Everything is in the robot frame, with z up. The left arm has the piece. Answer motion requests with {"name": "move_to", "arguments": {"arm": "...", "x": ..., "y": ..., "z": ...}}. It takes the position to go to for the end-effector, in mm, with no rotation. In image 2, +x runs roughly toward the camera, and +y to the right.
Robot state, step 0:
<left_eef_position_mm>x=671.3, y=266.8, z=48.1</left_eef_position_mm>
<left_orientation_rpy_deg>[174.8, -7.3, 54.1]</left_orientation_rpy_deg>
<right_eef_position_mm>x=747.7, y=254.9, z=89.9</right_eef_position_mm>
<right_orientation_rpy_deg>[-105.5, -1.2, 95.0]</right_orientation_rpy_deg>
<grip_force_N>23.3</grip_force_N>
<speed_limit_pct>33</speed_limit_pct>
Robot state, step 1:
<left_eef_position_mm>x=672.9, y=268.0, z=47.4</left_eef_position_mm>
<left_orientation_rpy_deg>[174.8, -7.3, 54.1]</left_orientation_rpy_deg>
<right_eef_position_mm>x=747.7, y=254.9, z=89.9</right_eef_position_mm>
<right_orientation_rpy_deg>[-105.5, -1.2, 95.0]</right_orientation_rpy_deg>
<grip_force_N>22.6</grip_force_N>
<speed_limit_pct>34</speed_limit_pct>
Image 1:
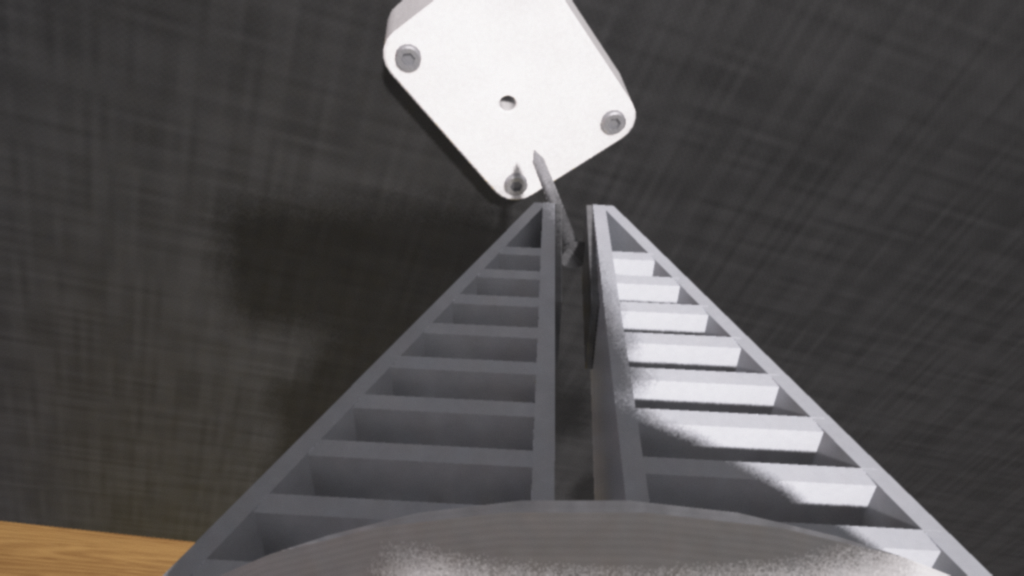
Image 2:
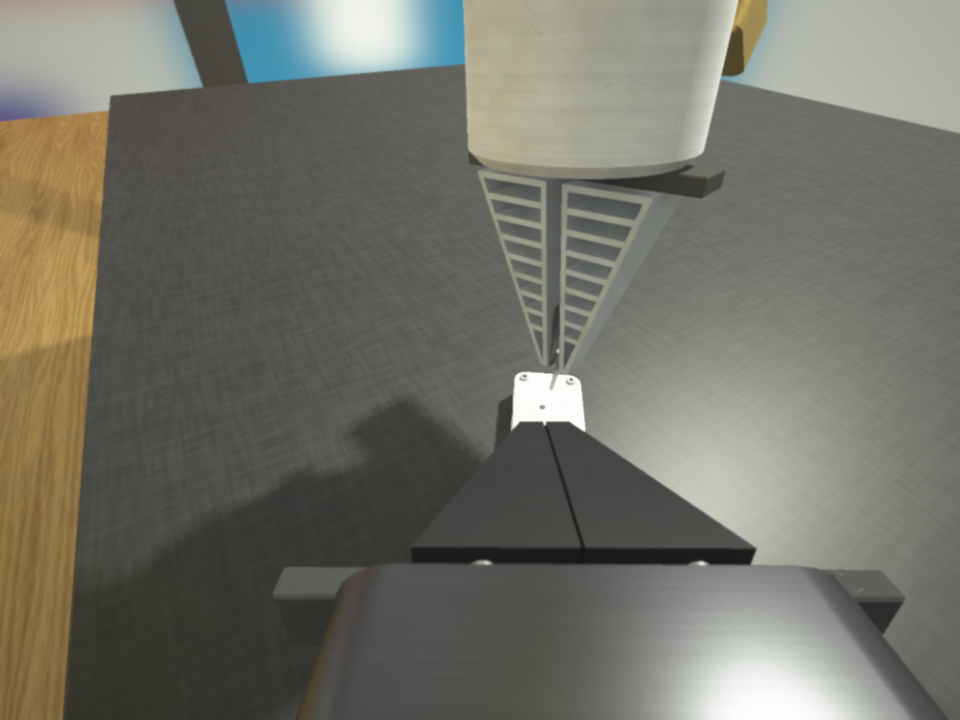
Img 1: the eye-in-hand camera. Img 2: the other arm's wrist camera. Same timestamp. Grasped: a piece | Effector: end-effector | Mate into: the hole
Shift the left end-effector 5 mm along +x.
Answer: {"name": "move_to", "arguments": {"arm": "left", "x": 677.9, "y": 268.0, "z": 47.4}}

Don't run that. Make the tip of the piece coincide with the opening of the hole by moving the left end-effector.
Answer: {"name": "move_to", "arguments": {"arm": "left", "x": 668.7, "y": 265.7, "z": 31.0}}

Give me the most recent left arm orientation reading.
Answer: [174.8, -7.3, 54.1]
